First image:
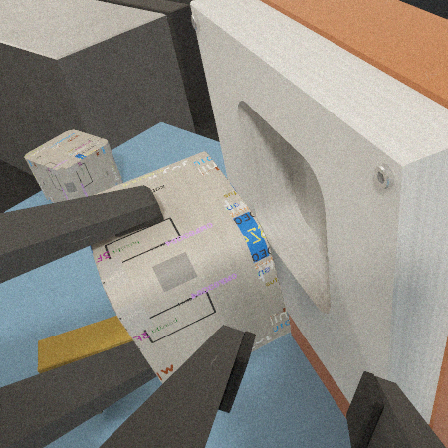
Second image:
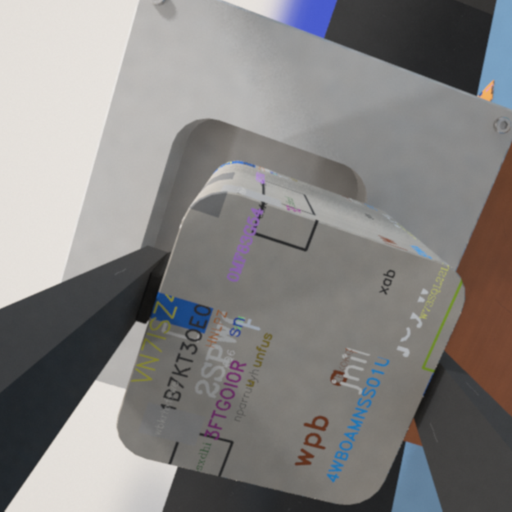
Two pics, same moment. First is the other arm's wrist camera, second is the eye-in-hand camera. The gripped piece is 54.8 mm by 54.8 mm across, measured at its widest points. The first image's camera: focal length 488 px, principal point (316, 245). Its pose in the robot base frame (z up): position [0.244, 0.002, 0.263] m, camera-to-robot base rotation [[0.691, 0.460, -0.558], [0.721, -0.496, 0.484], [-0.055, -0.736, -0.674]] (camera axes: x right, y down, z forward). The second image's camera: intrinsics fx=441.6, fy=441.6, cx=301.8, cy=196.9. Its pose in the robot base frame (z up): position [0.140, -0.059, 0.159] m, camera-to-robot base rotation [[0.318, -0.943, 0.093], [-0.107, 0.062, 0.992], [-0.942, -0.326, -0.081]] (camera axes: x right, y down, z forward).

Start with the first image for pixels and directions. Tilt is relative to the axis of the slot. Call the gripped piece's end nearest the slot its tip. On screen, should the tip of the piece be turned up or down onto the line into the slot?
down
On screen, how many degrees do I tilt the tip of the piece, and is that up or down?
3°, down
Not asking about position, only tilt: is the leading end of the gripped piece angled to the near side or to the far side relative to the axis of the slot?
Near side
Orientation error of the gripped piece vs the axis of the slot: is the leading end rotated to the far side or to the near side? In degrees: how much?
Near side, 3°
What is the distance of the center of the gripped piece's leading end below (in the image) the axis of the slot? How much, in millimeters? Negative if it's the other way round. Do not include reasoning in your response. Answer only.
6.6
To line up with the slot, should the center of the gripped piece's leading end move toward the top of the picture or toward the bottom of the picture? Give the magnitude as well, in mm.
Up, 6.6 mm
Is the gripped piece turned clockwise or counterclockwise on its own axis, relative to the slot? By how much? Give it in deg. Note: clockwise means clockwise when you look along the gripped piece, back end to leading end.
Clockwise, 1°
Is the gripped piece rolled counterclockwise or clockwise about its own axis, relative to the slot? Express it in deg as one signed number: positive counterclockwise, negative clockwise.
-1
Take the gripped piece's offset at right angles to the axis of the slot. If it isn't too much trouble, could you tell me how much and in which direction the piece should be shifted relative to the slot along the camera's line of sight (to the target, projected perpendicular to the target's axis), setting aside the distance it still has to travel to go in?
10.7 mm toward the camera
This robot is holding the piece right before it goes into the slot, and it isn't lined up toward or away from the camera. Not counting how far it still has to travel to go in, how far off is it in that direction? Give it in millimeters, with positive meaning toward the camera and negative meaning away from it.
-10.7 mm
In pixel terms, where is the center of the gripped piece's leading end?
(247, 242)
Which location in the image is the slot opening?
(282, 208)
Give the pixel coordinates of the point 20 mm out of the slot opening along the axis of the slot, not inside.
(228, 229)
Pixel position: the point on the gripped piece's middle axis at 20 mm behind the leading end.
(195, 266)
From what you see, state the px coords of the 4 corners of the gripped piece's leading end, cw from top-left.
(200, 143), (265, 229), (293, 339), (235, 250)
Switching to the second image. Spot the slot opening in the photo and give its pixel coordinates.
(249, 236)
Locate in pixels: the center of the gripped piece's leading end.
(281, 274)
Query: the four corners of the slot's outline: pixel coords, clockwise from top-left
(183, 107), (377, 176), (309, 353), (126, 295)
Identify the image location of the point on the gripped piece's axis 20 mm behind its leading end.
(285, 304)
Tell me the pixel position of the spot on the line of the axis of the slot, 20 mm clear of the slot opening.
(243, 256)
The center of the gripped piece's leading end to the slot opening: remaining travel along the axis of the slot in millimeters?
13.5 mm
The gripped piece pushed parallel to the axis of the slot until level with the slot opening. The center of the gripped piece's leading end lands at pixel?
(282, 259)
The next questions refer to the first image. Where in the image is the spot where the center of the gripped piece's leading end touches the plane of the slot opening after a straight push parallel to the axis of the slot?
(281, 229)
